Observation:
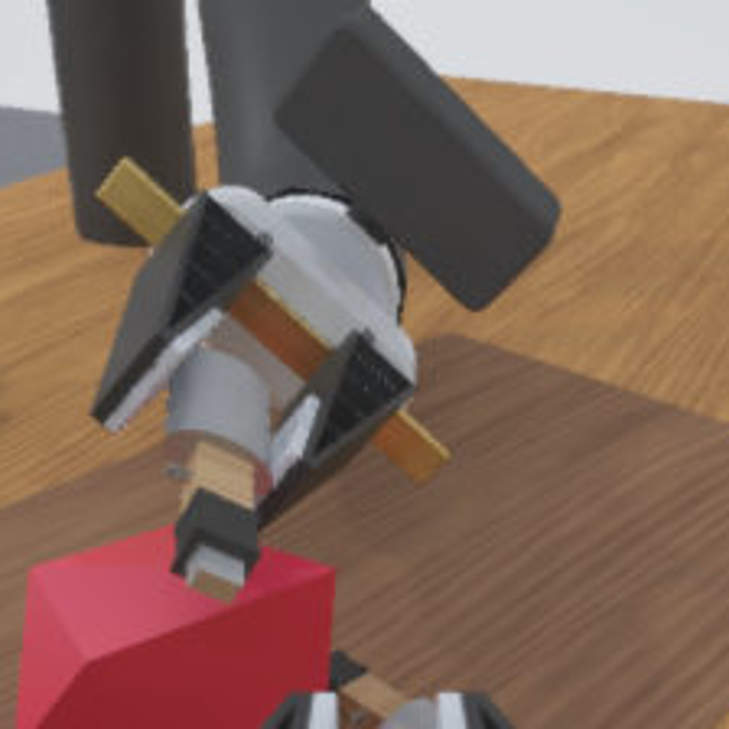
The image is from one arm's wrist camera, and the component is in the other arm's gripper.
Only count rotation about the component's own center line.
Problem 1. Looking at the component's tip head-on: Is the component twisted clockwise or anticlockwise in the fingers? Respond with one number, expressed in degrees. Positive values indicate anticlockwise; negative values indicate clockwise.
+10

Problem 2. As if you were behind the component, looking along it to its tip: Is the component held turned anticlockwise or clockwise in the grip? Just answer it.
clockwise
